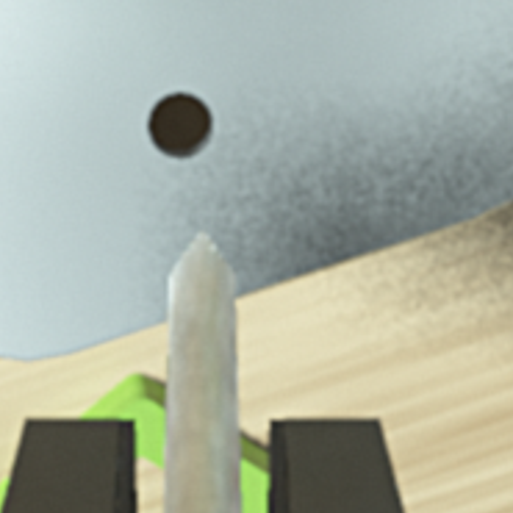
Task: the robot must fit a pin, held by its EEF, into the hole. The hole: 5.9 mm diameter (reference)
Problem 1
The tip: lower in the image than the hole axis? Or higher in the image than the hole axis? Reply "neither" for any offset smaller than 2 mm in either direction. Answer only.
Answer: neither
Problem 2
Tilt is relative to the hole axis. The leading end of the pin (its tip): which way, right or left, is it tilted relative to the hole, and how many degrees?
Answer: Right, 2°
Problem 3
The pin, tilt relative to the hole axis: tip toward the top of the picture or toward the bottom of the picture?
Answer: Up
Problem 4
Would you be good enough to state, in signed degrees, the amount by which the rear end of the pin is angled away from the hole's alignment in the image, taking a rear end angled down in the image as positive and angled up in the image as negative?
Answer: +18°
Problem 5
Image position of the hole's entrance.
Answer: [180, 125]
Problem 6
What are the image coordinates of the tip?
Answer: [202, 236]
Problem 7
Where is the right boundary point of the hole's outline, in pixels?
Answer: [214, 125]
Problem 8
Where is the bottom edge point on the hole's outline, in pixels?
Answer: [180, 158]
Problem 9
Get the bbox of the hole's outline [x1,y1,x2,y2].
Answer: [147, 91, 213, 158]
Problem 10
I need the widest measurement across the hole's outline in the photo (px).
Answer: 67 px
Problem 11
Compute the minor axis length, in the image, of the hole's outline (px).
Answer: 66 px
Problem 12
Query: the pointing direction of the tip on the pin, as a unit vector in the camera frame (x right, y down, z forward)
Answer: [0.00, -0.55, 0.84]
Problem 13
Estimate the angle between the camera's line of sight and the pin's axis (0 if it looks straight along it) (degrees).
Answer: 28°
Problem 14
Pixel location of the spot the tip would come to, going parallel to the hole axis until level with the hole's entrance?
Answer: [180, 114]
